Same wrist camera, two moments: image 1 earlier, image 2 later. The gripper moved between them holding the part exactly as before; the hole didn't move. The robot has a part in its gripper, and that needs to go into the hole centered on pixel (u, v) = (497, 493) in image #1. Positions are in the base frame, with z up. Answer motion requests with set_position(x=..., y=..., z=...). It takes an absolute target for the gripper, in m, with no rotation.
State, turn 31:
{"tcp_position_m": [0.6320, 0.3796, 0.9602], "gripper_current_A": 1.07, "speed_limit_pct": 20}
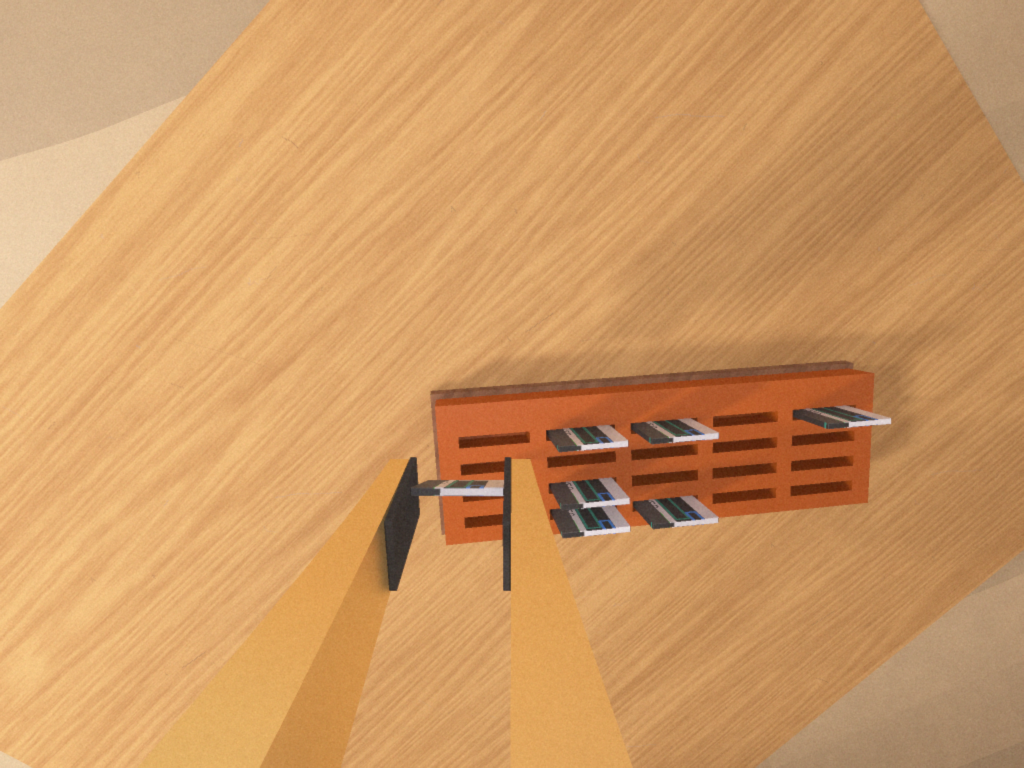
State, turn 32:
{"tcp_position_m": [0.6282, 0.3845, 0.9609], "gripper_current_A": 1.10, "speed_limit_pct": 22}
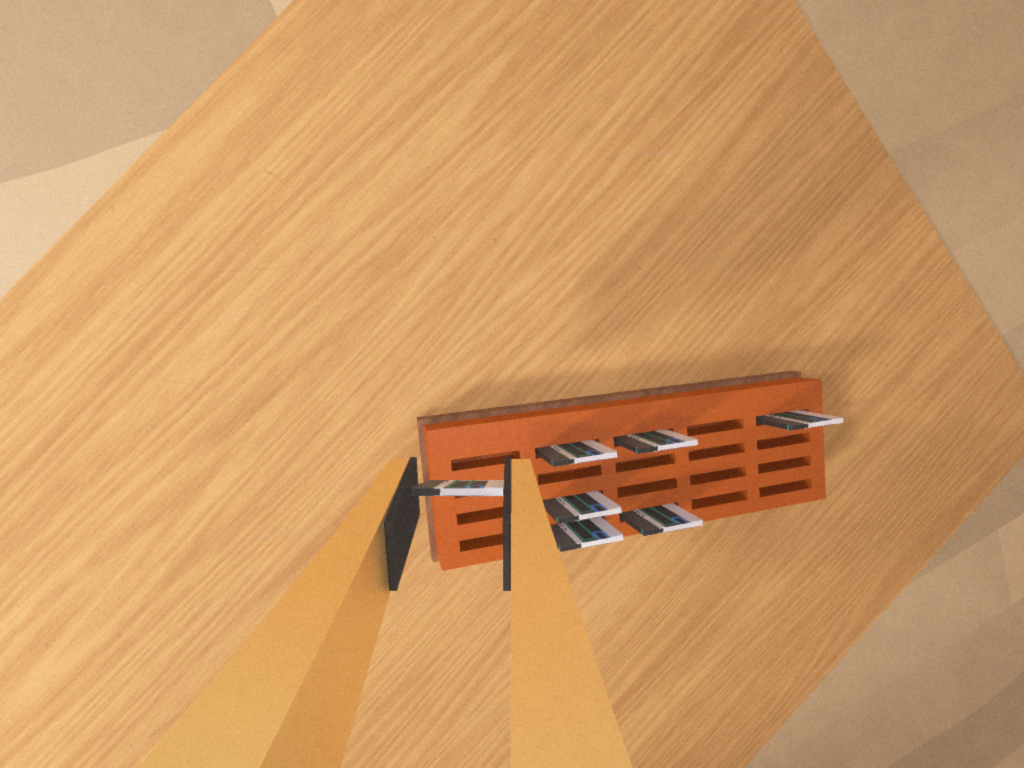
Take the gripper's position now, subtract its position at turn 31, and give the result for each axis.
[-0.0038, 0.0049, 0.0007]
